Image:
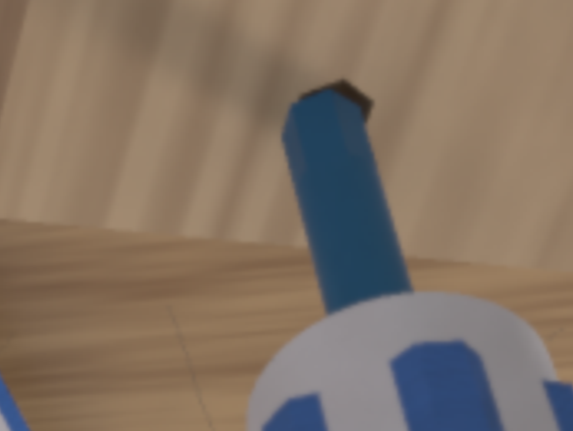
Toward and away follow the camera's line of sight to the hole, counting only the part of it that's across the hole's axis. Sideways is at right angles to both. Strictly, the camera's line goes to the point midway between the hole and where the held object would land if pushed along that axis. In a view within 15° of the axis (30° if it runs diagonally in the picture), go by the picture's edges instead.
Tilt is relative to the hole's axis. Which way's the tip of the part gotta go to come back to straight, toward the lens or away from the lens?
Away

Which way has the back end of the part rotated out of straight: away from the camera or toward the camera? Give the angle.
Away from the camera, 5°

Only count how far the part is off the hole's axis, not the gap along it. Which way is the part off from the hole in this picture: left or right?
left

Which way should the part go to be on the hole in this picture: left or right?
right

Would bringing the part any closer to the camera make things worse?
Yes

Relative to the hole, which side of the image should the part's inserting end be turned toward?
Left

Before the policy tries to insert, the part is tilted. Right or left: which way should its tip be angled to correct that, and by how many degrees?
Left, 5 degrees

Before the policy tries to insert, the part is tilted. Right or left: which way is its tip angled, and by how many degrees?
Right, 5 degrees

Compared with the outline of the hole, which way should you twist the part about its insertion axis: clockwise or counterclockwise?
Twist it clockwise.
